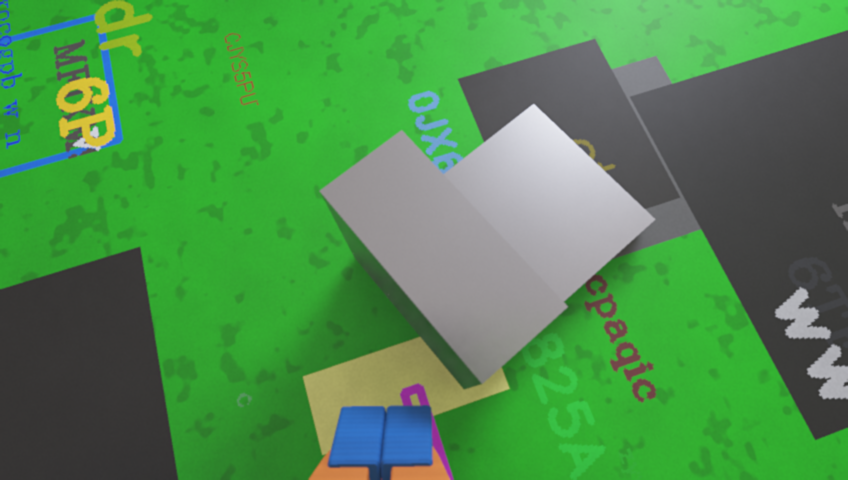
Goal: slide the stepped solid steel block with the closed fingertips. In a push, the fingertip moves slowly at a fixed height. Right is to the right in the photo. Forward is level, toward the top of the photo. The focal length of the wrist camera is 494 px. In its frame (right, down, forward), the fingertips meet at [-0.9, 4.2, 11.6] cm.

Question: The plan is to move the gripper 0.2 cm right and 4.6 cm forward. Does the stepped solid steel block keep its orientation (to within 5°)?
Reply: No.

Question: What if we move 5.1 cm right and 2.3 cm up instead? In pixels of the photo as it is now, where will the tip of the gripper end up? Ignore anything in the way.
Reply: [644, 421]

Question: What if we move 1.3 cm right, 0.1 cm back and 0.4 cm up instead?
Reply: [441, 422]

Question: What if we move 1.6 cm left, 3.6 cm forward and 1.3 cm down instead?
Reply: [338, 279]

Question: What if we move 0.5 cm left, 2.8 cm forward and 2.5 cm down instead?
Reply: [380, 314]
